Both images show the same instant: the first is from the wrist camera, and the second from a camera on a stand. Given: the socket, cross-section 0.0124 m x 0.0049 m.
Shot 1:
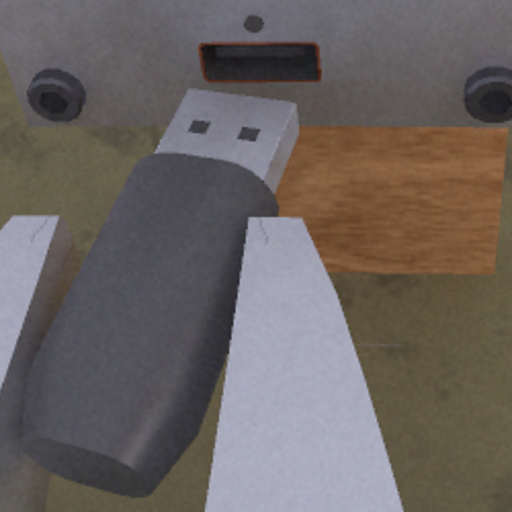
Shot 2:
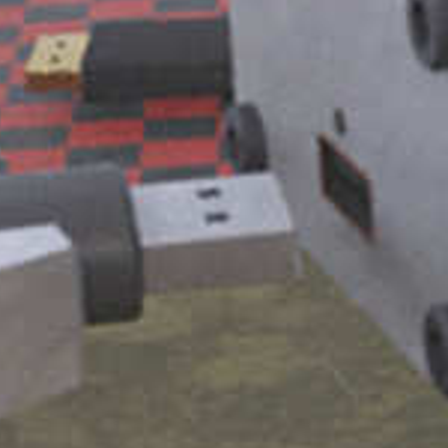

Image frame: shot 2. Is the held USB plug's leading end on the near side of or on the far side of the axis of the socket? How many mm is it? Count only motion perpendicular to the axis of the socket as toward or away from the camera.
2.4 mm to the far side
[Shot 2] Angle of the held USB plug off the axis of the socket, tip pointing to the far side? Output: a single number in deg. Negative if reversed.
-9
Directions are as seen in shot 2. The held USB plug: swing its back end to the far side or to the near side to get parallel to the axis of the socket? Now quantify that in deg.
9° to the near side
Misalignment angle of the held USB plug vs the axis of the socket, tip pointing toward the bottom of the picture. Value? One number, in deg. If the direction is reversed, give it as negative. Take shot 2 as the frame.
3
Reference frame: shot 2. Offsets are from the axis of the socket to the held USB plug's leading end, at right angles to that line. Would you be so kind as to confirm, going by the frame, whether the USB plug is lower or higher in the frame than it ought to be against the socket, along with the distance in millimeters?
Lower, 2.2 mm
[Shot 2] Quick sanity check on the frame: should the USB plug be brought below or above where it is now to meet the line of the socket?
Above
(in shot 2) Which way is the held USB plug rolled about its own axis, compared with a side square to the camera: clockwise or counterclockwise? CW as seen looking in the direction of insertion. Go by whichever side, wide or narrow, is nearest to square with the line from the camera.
Clockwise
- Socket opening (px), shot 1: [259, 62]
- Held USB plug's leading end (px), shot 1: [244, 109]
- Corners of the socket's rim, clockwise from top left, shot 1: [200, 45], [315, 43], [319, 79], [207, 80]
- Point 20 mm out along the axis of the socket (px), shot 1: [230, 201]
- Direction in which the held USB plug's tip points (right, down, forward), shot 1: [0.20, -0.71, 0.67]
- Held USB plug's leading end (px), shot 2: [288, 225]
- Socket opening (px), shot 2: [345, 186]
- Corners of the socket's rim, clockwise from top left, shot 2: [318, 133], [370, 181], [373, 242], [322, 191]
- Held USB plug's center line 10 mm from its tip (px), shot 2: [159, 238]
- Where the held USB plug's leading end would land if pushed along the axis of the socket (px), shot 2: [341, 216]
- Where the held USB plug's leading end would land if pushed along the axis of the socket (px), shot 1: [250, 83]
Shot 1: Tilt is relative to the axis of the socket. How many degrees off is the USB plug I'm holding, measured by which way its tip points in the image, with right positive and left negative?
9°
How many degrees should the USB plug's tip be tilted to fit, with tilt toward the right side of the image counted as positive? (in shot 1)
-9°
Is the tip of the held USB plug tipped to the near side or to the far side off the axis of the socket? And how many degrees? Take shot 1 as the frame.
3° to the near side
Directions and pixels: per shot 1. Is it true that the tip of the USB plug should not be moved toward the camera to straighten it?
Yes
